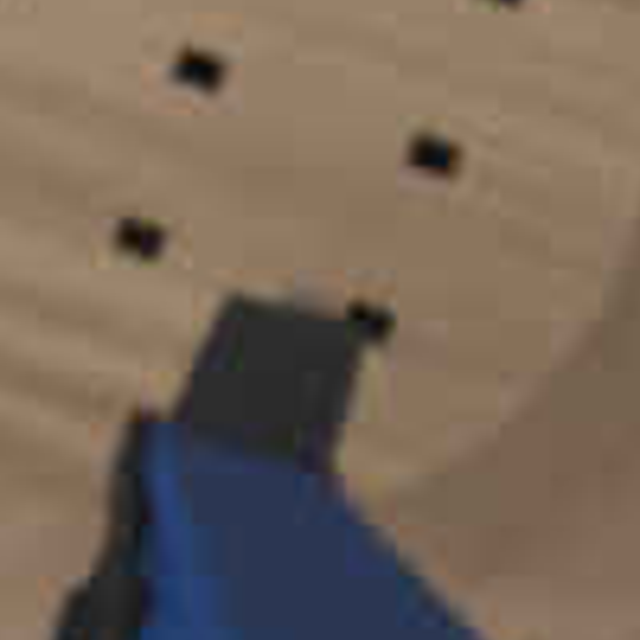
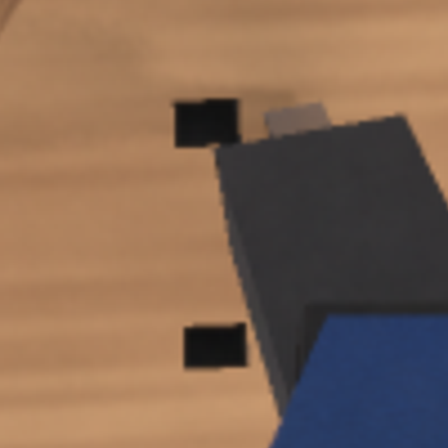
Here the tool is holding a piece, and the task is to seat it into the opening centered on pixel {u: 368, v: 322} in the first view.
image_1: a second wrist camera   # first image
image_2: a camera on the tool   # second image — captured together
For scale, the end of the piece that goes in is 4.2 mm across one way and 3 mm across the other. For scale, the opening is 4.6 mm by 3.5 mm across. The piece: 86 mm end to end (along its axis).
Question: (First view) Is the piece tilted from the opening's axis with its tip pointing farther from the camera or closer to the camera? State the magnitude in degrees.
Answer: 0.9° closer
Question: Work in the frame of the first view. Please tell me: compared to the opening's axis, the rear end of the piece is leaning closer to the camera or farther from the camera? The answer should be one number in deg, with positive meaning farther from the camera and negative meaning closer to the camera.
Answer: +0.9
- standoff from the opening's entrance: 1.5 mm
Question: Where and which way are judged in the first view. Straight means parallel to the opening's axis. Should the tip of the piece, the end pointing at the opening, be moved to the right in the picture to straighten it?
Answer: No
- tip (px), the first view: [306, 305]
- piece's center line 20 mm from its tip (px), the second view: [334, 228]
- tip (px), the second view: [295, 126]
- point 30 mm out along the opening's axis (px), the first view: [347, 439]
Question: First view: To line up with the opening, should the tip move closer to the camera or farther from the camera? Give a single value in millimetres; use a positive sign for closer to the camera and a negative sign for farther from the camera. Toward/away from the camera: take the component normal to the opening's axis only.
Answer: -0.8
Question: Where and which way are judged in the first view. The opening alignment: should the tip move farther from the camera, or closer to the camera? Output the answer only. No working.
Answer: farther
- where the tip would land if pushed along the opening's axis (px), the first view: [307, 300]
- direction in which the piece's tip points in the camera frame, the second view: [-0.17, -0.43, 0.89]
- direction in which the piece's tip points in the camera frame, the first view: [0.17, -0.42, 0.89]
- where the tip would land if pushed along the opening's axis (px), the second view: [293, 119]
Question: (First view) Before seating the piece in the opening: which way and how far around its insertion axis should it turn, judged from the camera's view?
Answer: clockwise 7.1°
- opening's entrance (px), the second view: [207, 123]
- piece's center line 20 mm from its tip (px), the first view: [277, 379]
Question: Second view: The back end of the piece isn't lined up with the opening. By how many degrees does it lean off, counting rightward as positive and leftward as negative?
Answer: +2.1°
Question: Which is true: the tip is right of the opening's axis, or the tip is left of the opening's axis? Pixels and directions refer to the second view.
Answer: right
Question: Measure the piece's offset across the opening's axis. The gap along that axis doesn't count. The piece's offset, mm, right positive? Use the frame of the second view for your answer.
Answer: 5.9 mm
